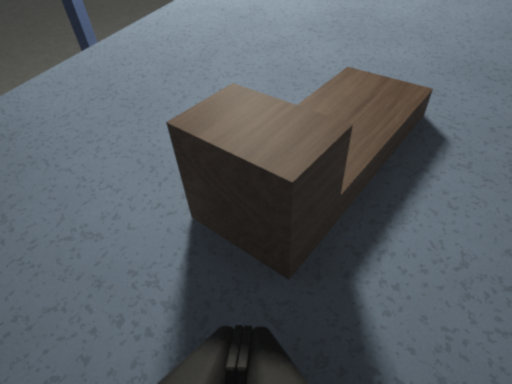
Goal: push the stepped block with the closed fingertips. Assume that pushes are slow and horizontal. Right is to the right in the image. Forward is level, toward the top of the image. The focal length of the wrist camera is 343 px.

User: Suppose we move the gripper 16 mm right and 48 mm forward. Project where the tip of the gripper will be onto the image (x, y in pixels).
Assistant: (286, 225)

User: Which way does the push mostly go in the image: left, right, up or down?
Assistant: up

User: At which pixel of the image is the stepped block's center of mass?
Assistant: (308, 149)

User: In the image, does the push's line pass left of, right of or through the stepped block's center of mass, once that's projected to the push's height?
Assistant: Through it

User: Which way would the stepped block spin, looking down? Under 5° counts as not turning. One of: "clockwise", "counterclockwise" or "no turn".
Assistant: no turn

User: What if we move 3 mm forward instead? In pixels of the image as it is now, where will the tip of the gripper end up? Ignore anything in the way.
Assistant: (244, 339)

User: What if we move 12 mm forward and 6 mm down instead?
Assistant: (246, 319)
